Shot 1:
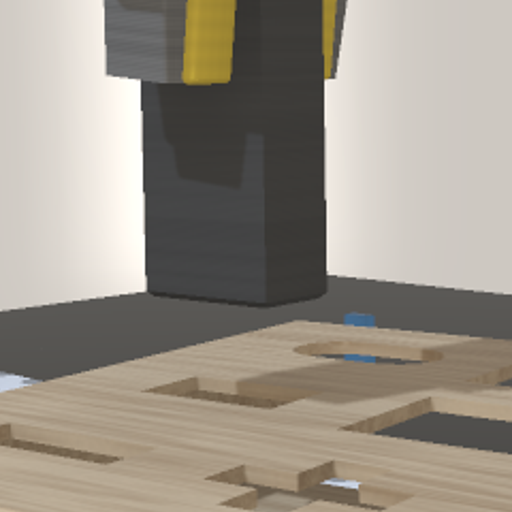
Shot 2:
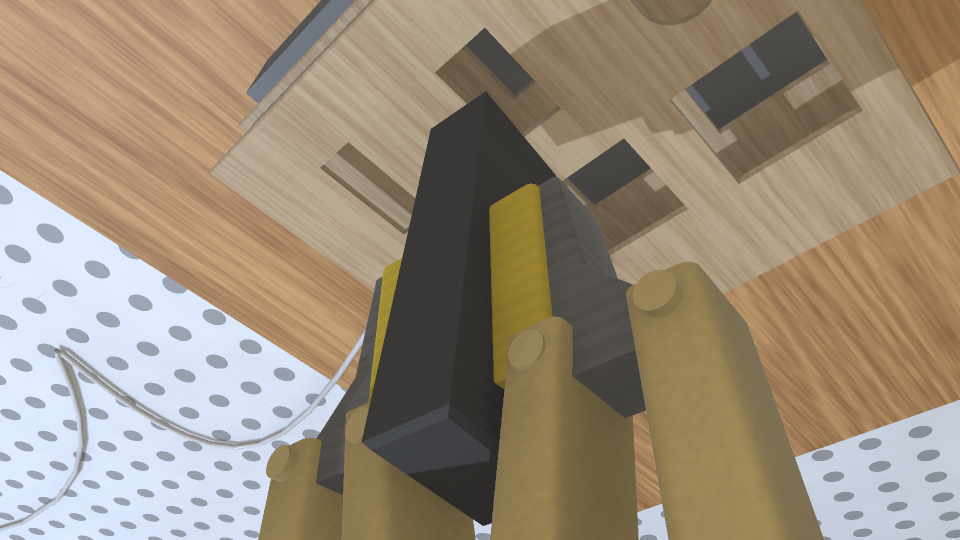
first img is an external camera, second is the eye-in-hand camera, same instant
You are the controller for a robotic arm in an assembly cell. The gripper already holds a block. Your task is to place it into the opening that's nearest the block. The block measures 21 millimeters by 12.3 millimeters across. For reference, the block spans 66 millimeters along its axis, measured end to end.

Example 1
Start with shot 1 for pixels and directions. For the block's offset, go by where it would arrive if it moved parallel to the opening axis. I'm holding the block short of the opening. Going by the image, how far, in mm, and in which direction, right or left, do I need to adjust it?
1 mm, left
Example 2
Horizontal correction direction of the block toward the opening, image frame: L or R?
L
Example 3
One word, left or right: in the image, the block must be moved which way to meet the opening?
left
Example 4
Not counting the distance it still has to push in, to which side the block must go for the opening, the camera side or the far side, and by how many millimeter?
To the far side, 4 mm.
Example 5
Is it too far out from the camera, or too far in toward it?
Too far in toward the camera, 4 mm.
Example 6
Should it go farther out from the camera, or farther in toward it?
Farther out from the camera, 4 mm.
